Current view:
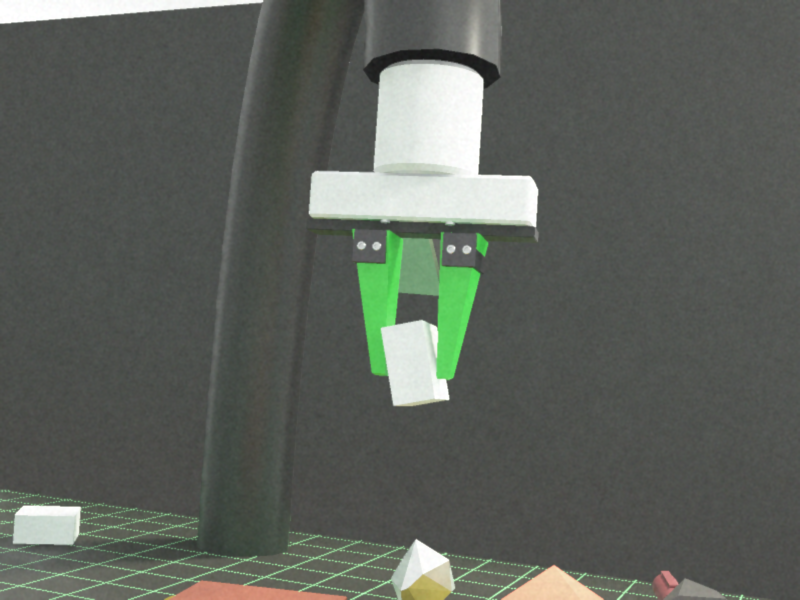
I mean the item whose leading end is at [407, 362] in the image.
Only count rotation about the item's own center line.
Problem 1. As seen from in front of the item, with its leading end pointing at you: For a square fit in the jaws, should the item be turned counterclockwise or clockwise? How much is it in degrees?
Clockwise, 14 degrees
